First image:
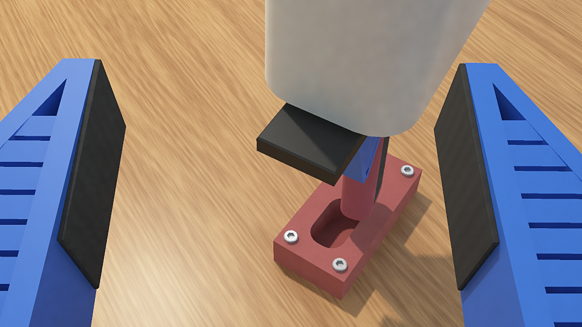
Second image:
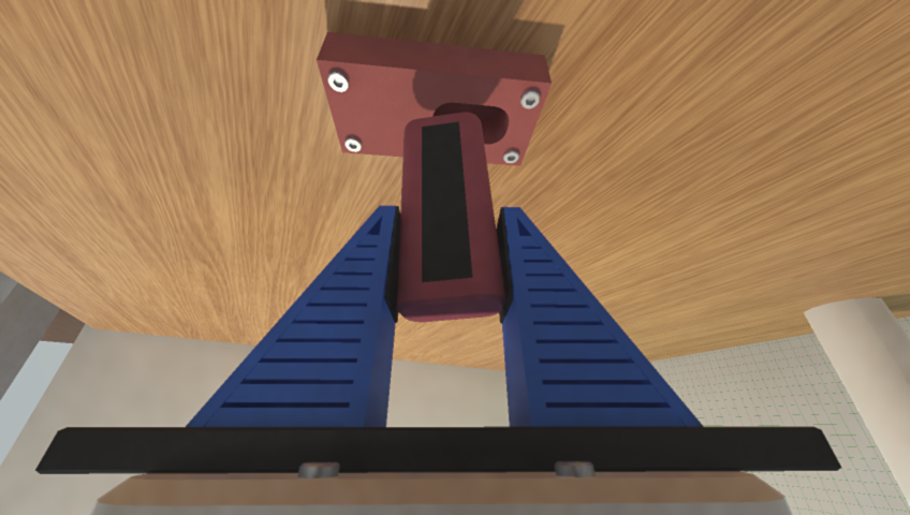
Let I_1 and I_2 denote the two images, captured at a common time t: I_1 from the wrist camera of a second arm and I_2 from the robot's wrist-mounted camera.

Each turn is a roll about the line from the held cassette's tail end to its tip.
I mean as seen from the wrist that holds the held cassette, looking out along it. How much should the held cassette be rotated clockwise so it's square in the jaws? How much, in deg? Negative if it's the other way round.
8
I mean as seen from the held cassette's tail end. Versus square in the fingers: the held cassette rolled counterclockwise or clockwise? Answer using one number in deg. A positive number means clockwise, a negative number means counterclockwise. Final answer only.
-8
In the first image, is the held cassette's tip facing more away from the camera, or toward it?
Away
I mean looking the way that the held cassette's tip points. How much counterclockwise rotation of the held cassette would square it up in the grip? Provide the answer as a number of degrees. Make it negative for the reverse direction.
-8
